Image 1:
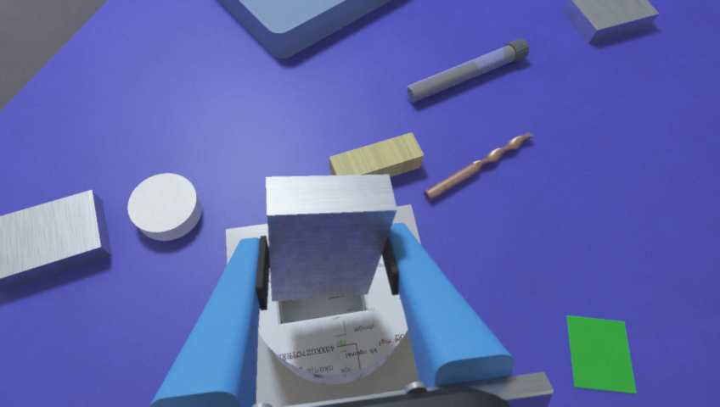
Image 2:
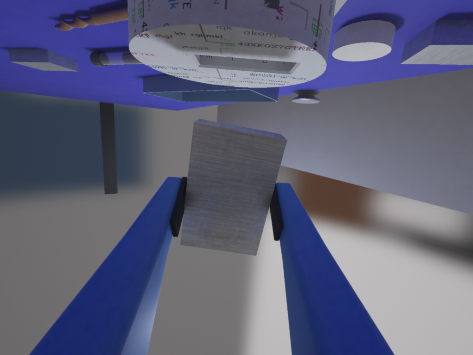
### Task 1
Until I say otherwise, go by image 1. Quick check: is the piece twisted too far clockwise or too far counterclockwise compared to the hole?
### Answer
clockwise
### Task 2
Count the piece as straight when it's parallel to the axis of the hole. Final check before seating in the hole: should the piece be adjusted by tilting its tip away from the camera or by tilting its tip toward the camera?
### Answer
It should be adjusted by tilting its tip 8.5° away from the camera.
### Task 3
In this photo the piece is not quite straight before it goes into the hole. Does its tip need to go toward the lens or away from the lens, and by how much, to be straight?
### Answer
Away from the lens, 8.5°
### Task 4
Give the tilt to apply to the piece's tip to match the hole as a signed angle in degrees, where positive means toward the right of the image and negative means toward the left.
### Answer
+6.3°
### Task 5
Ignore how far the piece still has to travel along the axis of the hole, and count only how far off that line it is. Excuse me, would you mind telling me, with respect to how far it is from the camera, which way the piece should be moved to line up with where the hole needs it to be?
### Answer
Nearer the camera
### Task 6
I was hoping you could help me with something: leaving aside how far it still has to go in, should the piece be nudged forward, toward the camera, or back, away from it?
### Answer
forward
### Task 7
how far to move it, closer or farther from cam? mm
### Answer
closer, 1.1 mm
